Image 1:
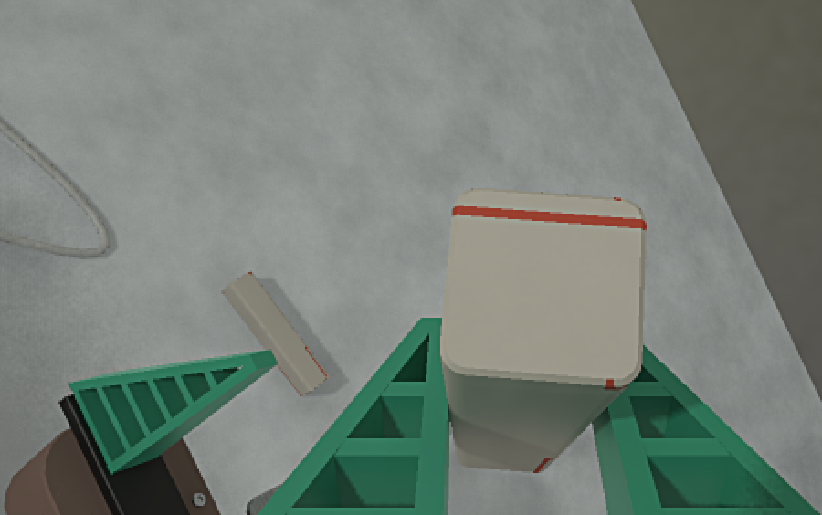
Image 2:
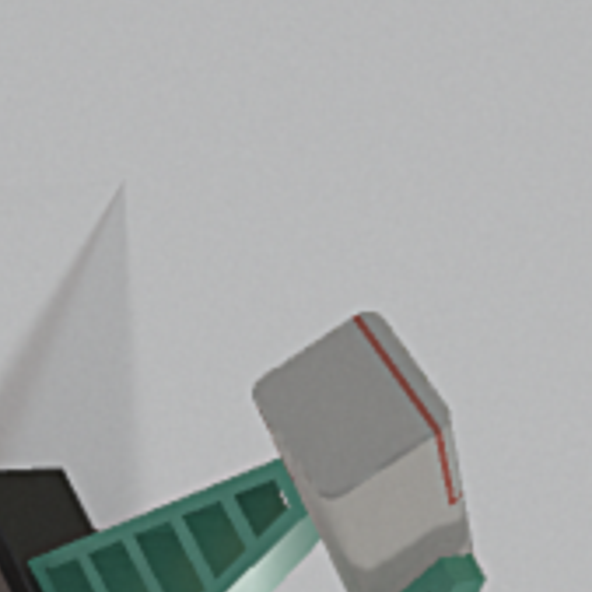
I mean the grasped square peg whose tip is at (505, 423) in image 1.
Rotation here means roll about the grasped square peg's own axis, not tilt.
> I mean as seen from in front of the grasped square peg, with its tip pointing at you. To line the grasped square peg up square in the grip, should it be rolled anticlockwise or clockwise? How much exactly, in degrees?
Clockwise, 5°
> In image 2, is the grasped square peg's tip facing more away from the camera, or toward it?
Toward
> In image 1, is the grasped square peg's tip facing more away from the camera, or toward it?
Away
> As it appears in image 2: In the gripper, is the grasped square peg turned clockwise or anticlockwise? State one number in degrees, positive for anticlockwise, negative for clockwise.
5
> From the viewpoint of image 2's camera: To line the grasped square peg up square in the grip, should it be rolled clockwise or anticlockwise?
Clockwise
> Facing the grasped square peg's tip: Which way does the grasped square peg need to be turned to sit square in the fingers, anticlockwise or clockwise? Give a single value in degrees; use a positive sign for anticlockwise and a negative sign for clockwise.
-5
